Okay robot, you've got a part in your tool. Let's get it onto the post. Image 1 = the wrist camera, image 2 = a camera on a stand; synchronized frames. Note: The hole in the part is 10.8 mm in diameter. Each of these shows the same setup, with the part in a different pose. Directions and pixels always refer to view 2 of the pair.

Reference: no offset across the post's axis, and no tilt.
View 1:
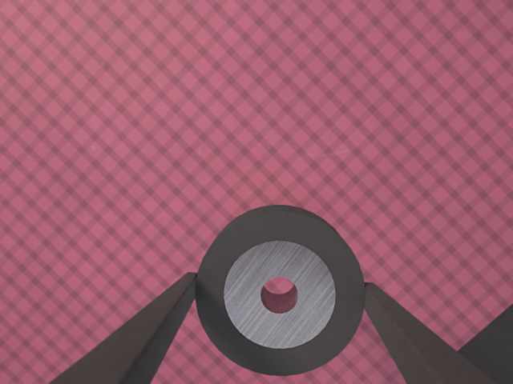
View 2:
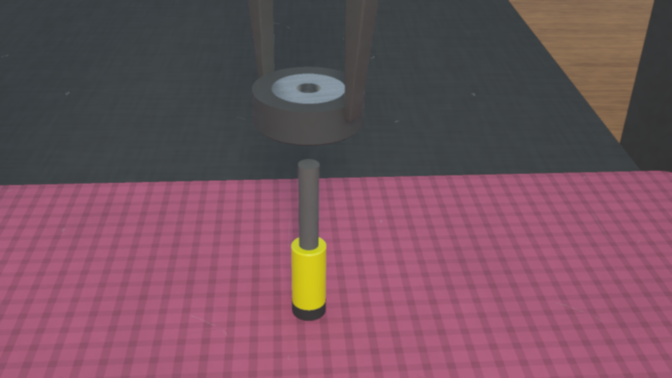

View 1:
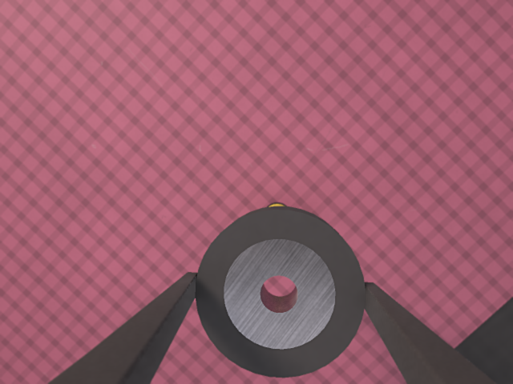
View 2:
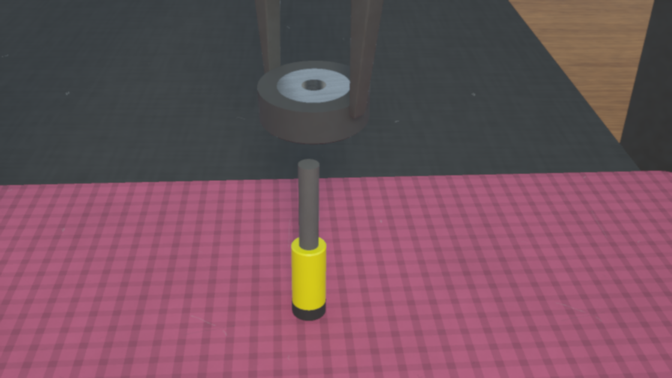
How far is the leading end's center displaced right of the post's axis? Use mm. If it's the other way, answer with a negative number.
2.5
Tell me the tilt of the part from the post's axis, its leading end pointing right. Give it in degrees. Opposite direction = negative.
1
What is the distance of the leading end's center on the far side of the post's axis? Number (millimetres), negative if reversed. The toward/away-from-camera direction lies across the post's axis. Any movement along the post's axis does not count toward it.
2.3
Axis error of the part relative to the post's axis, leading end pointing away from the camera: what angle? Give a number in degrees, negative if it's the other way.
4
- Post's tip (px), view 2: (308, 164)
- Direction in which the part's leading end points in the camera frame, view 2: [0.00, 0.82, 0.57]

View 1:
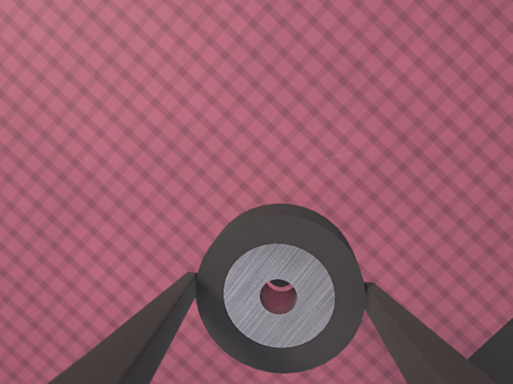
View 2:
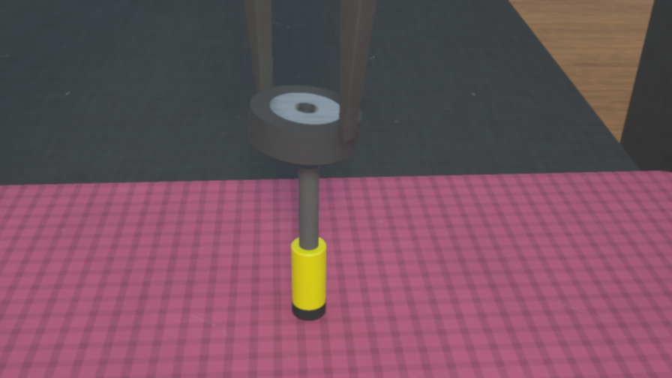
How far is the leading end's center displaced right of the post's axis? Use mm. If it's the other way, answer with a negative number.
-2.6
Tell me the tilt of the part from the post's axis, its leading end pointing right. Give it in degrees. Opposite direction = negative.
-6
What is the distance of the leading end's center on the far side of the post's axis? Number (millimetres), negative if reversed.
-2.9
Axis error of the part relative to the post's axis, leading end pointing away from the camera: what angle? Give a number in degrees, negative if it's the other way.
-1
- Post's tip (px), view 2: (308, 164)
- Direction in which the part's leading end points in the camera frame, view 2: [-0.13, 0.86, 0.50]
